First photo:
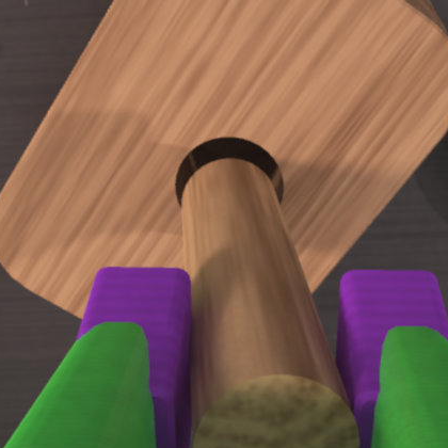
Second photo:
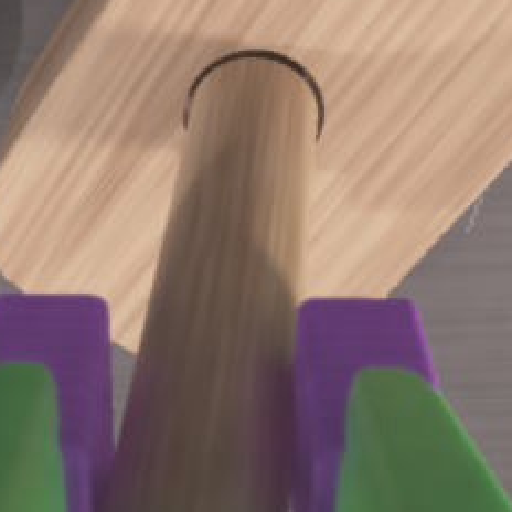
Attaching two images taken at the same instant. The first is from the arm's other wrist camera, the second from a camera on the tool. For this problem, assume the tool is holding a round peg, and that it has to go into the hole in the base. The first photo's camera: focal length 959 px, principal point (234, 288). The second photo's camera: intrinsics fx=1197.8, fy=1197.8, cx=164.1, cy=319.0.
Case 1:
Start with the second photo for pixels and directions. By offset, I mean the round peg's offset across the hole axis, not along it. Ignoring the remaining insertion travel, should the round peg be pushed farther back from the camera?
Yes.
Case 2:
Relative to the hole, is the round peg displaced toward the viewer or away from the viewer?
Toward the viewer
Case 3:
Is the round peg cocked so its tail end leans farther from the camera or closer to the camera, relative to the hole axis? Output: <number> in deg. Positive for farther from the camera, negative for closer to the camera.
7
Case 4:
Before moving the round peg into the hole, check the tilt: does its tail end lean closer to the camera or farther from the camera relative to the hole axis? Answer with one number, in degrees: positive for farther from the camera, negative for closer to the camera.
7
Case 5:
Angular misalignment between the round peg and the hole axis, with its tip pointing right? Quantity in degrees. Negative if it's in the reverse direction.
7
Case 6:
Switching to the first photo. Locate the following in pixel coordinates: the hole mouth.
(229, 187)
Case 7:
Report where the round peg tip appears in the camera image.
(229, 204)
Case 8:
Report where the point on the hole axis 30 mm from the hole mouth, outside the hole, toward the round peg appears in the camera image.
(217, 305)
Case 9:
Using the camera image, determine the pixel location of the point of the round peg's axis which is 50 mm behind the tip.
(265, 390)
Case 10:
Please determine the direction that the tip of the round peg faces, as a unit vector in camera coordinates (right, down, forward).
[-0.07, -0.39, 0.92]
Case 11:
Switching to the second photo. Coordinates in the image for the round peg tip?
(254, 114)
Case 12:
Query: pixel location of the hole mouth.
(253, 116)
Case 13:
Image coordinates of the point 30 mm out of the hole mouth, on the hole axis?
(264, 269)
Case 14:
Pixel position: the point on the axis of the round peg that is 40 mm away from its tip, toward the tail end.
(213, 393)
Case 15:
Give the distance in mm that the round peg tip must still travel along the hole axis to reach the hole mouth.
2.3 mm
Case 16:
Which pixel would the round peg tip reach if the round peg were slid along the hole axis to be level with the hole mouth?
(253, 104)
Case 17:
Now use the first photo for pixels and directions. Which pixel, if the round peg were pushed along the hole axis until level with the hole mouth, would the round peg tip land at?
(229, 197)
